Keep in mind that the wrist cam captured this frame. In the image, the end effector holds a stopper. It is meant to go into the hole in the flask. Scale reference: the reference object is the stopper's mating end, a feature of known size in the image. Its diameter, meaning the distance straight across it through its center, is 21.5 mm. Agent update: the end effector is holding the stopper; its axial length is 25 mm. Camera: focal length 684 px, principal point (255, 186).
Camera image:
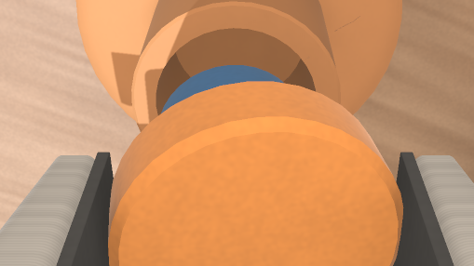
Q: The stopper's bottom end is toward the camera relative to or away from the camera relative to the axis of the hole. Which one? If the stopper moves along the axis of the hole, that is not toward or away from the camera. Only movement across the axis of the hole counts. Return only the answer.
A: Away
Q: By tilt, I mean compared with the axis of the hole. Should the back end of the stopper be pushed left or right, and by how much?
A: Left, 8°
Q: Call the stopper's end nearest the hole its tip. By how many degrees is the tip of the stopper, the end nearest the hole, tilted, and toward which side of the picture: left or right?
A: 8° to the left
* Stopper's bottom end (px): (231, 132)
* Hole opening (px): (236, 104)
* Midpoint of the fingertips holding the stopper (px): (255, 217)
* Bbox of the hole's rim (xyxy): [156, 28, 316, 171]
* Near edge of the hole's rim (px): (239, 28)
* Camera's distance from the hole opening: 9.3 cm
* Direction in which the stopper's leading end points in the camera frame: [-0.15, -0.56, 0.82]
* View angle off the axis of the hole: 27°
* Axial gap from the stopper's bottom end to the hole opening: 6 mm
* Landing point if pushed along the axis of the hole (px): (232, 111)
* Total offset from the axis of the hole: 1 mm
